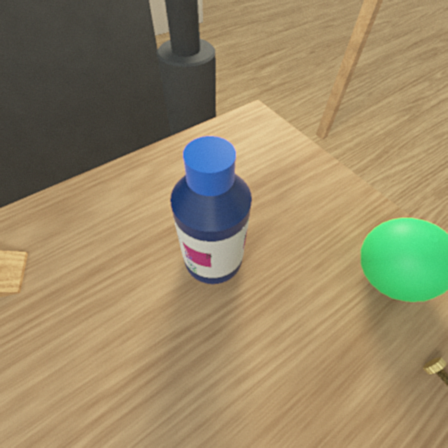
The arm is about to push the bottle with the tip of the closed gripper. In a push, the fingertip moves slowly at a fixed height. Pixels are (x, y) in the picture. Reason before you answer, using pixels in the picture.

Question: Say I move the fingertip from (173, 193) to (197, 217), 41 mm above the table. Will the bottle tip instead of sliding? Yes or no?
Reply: Center of mass: (212, 225)
The push is 41 mm up, and the edge of the base is 26 mm past the center of mass.
Tipping takes table friction over about 0.6, and most tables have less.
Answer: No
